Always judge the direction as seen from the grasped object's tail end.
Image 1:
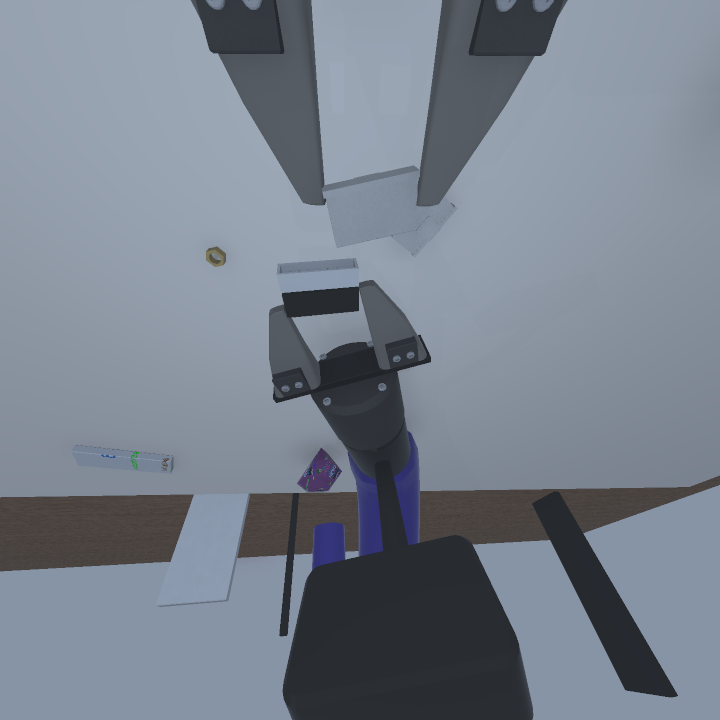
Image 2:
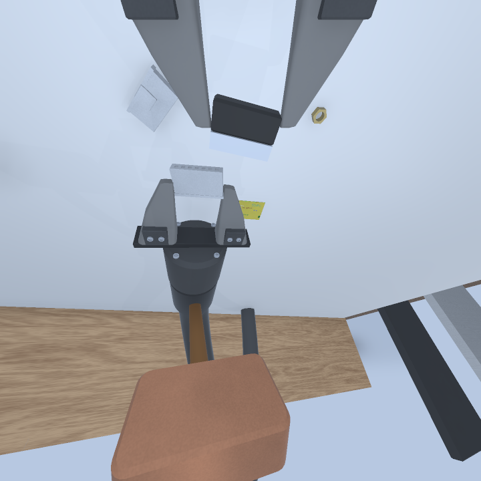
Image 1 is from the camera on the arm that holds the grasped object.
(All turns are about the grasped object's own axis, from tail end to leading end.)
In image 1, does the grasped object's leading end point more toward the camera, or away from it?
Away

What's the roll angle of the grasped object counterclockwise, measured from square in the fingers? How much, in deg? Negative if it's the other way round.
+11
